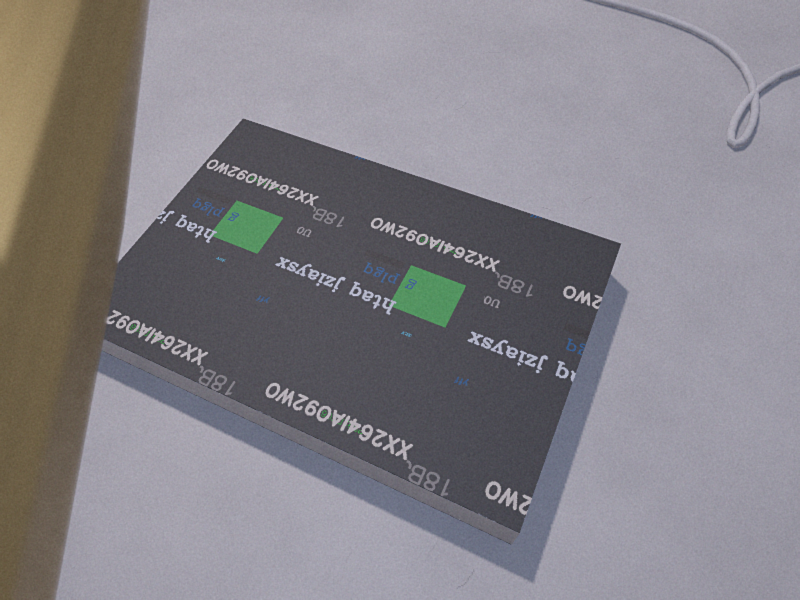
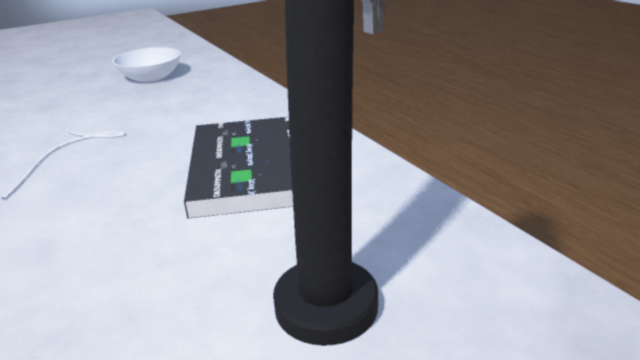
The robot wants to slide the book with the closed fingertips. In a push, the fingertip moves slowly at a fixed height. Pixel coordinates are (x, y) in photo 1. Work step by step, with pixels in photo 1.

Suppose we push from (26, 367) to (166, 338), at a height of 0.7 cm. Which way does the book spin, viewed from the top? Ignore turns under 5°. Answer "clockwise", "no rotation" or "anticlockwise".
Center of mass: (354, 294)
The line of the push goes through the center of mass.
The fingertip meets that side 52° from head-on, so it slides along it, and the force ends up left of the center of mass.
That turns it clockwise.
Answer: clockwise
